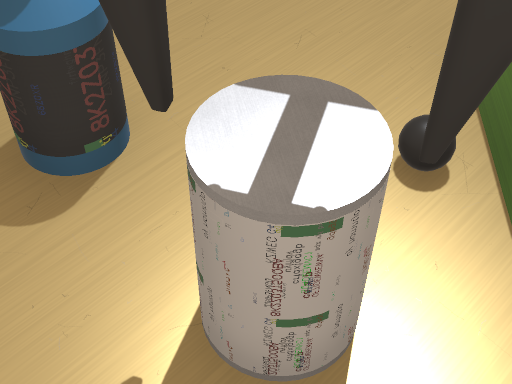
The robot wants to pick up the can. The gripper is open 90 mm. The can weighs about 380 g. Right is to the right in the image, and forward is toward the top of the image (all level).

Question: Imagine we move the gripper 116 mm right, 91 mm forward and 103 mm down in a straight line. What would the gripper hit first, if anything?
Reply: The can
